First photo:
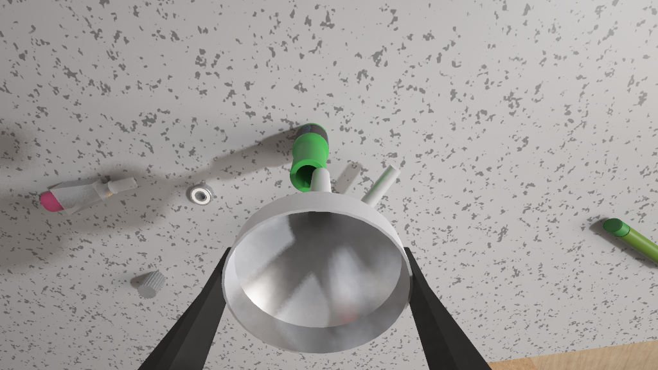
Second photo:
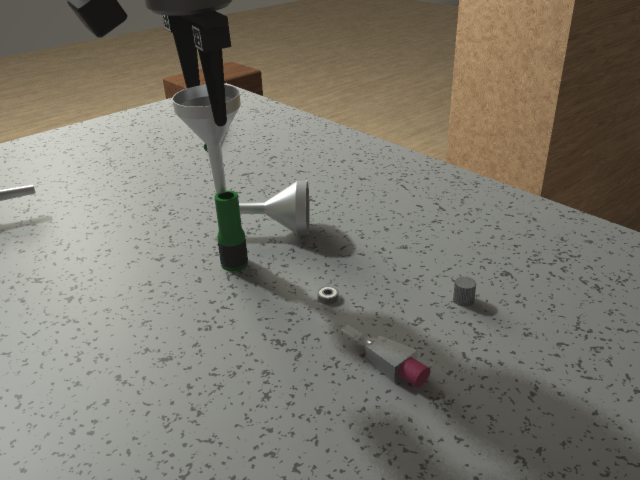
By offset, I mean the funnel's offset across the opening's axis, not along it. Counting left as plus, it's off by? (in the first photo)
-7 mm
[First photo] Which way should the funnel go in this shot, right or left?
It should go left.
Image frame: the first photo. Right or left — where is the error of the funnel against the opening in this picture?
Right
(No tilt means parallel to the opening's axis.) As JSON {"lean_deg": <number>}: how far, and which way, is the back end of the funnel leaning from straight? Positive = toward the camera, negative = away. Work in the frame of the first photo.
{"lean_deg": 2}
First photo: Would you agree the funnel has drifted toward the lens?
Yes
